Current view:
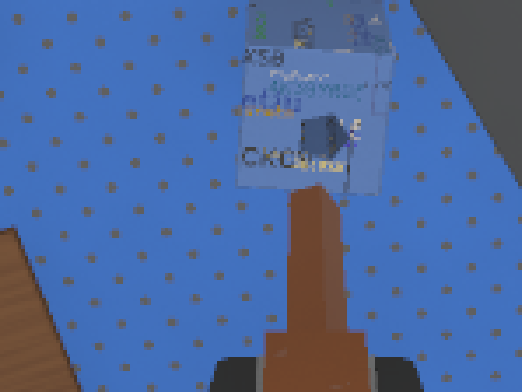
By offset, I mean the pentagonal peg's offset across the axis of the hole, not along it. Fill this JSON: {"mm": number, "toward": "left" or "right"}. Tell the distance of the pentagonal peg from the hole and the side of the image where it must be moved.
{"mm": 3, "toward": "right"}
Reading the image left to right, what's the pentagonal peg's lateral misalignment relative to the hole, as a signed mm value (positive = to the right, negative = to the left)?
-3 mm
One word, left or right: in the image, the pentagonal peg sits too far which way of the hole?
left
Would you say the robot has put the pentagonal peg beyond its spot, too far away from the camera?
Yes
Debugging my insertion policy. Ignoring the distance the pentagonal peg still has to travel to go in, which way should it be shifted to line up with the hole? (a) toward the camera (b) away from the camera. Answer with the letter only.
a
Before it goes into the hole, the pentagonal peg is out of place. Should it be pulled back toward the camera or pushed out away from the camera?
Pulled back
